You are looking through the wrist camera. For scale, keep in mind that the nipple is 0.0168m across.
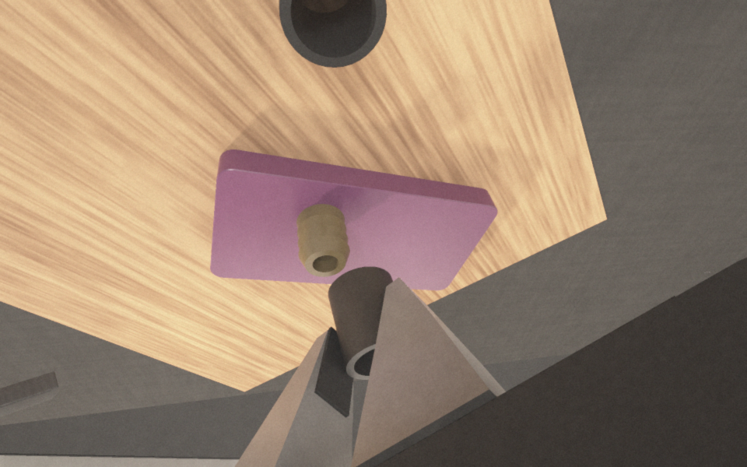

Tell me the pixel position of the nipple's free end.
[325, 264]
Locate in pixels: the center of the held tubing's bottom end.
[360, 287]
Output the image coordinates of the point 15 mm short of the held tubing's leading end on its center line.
[372, 326]
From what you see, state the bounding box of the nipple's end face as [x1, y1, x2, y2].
[304, 250, 345, 276]
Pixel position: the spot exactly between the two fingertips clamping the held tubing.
[369, 319]
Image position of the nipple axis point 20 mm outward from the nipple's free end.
[331, 317]
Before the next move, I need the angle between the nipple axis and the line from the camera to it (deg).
50°
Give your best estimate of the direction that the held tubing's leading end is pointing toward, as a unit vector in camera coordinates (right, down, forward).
[-0.27, -0.71, 0.65]
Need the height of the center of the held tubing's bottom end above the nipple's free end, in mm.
5.3 mm
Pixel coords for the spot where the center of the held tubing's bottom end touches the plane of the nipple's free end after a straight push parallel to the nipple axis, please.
[358, 275]
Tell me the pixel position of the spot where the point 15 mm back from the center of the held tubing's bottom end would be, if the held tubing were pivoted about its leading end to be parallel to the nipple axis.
[367, 327]
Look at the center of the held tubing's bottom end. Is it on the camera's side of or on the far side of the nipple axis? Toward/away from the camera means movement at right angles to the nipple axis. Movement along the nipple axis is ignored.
Far side
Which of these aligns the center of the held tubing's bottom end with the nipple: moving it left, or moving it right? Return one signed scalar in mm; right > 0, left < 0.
-9.9
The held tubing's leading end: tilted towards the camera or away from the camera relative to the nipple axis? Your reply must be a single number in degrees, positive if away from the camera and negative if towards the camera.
0
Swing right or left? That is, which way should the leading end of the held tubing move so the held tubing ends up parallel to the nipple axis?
Right
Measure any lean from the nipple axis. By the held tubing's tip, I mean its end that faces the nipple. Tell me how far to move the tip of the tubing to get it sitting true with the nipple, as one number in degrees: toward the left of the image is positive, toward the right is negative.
-6°
